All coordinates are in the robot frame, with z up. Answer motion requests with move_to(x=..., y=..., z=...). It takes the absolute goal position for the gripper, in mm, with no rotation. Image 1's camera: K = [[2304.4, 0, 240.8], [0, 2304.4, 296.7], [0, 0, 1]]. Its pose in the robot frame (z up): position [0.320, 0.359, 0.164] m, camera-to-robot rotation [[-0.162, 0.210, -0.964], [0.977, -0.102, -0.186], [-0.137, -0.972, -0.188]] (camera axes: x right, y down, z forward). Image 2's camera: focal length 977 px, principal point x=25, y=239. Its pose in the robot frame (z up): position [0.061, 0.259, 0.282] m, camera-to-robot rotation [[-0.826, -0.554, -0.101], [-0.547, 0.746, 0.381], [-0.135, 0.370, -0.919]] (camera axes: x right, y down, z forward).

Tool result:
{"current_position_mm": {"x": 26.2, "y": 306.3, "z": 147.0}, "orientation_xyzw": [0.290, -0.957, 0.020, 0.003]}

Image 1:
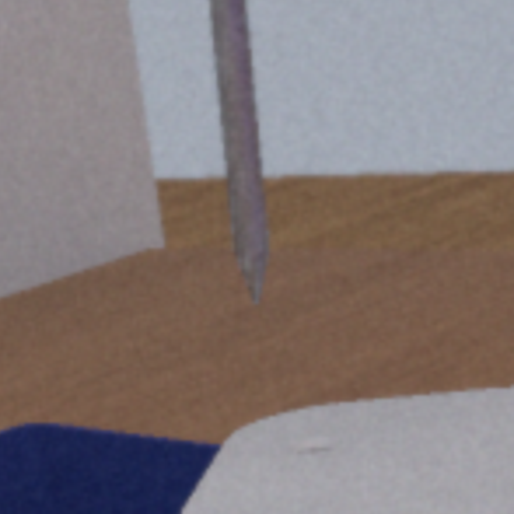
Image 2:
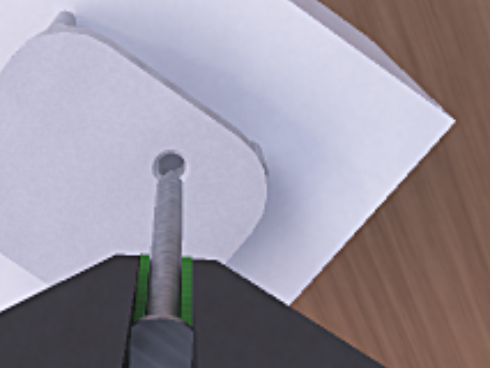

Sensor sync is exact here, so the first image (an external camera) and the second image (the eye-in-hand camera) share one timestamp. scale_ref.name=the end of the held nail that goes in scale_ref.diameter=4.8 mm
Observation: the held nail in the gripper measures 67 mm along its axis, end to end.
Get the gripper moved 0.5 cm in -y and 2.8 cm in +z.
move_to(x=26.2, y=301.3, z=175.0)
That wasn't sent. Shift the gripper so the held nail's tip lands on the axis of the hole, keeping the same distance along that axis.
move_to(x=22.7, y=310.7, z=147.0)
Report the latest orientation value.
[0.290, -0.957, 0.020, 0.003]
